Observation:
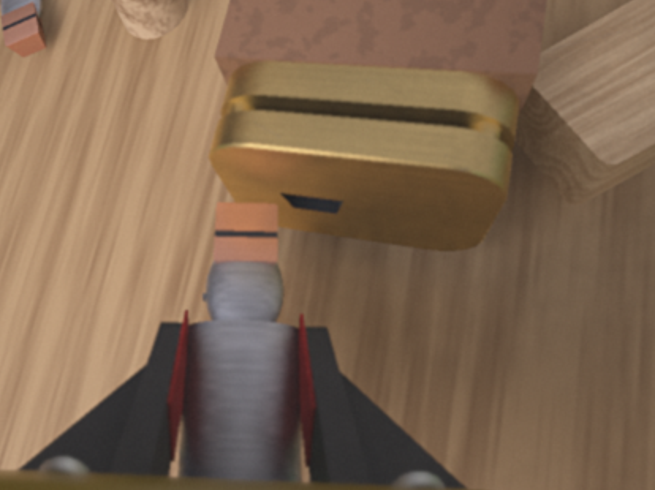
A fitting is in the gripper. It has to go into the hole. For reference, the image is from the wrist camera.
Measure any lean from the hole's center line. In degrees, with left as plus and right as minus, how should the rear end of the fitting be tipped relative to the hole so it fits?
+11°
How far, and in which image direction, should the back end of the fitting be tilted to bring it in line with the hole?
11° to the left
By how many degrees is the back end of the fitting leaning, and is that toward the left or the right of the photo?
11°, toward the right.
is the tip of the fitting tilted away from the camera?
yes
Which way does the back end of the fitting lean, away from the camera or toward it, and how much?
Toward the camera, 12 degrees.
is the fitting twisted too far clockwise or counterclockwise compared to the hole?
clockwise
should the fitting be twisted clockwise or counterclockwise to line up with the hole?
counterclockwise
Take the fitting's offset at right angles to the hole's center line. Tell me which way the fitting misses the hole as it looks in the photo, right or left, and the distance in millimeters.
Left, 13 millimeters
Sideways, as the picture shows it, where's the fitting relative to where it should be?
Too far left
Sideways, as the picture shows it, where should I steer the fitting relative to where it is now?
Further right
